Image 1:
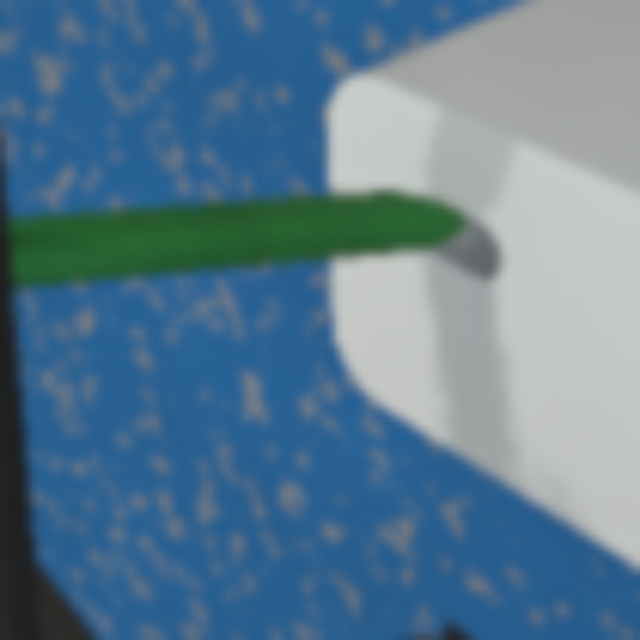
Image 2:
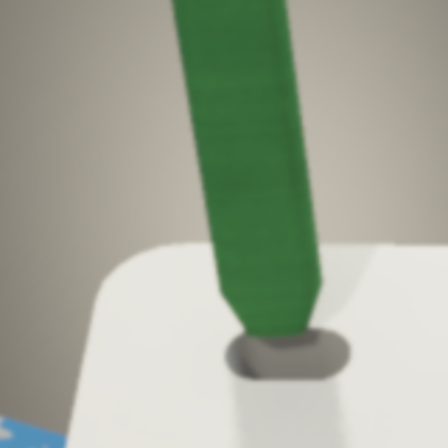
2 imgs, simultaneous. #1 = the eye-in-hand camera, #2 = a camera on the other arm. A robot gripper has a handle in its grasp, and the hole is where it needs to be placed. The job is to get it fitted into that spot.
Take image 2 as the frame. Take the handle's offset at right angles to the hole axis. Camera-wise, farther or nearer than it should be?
Farther
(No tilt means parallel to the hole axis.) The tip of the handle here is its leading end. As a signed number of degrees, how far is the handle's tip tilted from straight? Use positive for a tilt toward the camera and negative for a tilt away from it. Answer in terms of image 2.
+17.9°
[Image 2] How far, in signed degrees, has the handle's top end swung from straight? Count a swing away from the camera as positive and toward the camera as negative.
+17.9°
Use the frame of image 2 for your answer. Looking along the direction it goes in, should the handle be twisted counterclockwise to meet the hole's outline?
No.
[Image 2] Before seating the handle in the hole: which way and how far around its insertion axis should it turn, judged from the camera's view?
clockwise 3.5°
